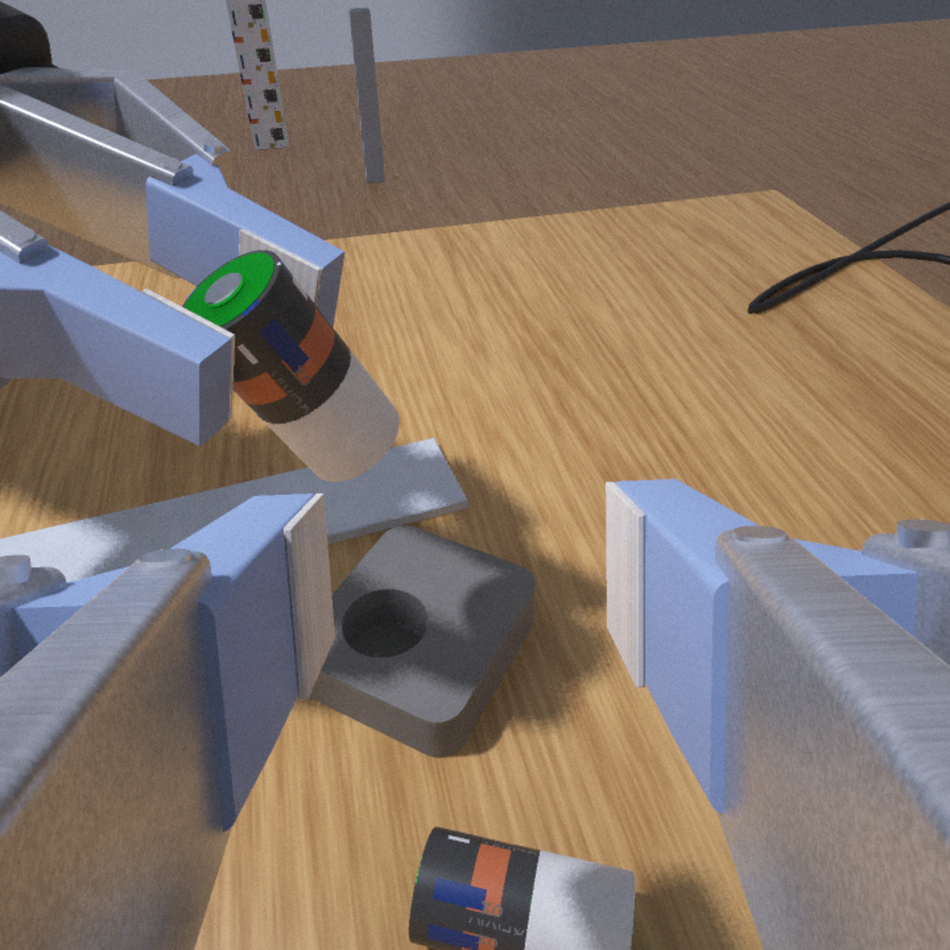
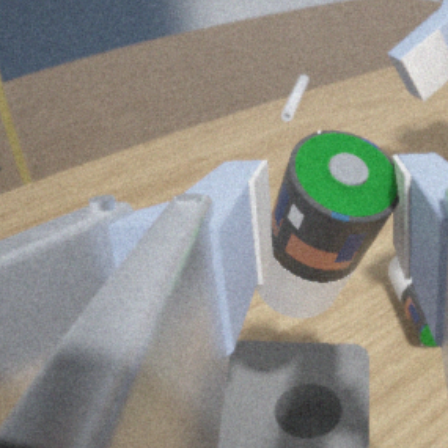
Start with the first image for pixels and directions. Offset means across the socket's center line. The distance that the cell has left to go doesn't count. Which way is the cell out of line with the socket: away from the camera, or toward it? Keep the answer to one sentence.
It is out of line toward the camera.
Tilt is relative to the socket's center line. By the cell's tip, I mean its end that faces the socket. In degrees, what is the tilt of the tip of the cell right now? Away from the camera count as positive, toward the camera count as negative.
+5°
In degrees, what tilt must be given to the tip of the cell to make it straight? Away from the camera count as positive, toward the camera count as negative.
-5°
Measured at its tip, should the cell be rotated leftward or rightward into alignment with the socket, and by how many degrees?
Leftward, 26°
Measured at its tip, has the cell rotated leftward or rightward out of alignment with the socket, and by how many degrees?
Rightward, 26°
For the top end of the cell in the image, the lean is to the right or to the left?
left
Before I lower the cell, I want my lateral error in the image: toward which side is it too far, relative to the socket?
The left.
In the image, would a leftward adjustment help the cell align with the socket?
No
